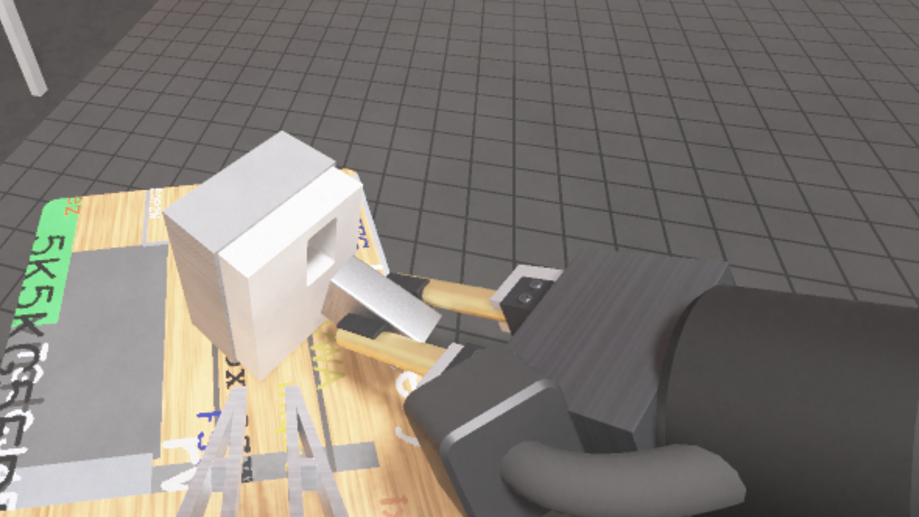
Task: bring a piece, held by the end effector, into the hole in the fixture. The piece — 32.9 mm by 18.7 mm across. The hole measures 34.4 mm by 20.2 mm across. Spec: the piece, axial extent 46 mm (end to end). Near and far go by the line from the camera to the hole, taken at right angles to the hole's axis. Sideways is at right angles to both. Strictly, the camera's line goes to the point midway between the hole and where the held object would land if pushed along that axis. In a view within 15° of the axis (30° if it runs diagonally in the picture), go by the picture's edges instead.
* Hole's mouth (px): (321,252)
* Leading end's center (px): (336,284)
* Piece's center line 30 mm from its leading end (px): (391,323)
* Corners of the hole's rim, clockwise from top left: (306,240), (337,215), (334,263), (306,287)
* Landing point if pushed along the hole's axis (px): (319,272)
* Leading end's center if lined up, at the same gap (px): (339,265)

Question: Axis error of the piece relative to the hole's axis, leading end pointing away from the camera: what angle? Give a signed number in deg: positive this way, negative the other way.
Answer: -11

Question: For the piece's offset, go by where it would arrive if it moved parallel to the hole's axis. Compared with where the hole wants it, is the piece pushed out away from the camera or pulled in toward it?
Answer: Pushed out

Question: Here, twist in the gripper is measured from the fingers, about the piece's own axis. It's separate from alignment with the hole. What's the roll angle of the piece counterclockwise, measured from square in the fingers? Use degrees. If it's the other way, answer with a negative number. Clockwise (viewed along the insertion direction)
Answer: -1
